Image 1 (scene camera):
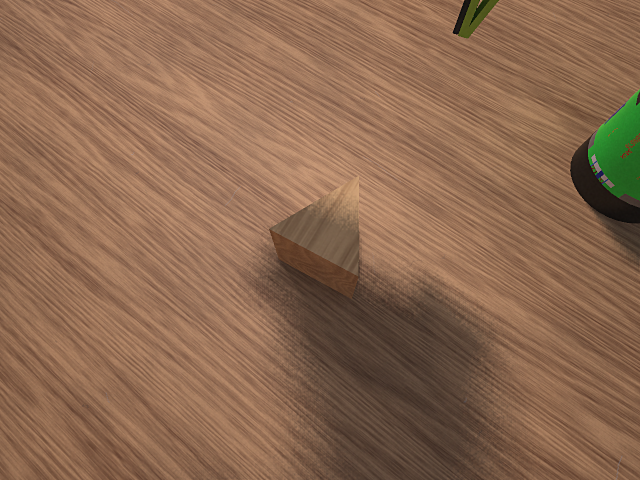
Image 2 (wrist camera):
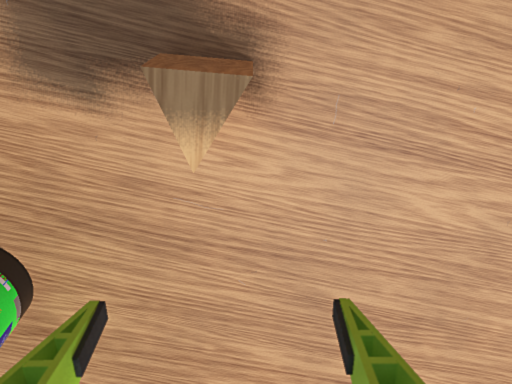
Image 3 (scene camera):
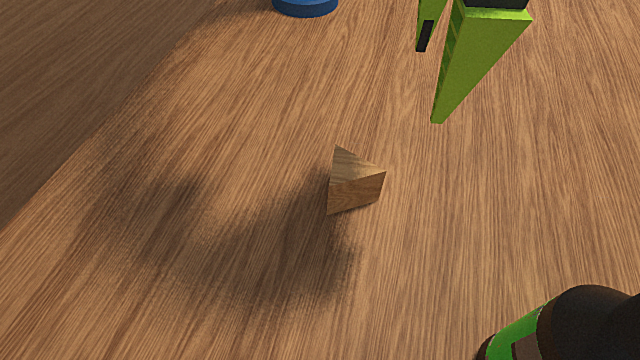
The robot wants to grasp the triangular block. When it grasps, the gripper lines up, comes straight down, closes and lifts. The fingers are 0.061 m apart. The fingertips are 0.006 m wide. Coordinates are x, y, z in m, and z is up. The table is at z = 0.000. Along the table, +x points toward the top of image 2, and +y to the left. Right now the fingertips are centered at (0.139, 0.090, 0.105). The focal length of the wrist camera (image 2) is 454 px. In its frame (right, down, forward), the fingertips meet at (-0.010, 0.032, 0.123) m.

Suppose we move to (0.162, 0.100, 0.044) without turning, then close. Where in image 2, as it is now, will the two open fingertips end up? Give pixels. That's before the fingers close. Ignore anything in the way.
(118, 154) and (282, 153)

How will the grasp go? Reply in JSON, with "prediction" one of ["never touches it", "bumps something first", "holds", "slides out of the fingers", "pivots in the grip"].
{"prediction": "never touches it"}
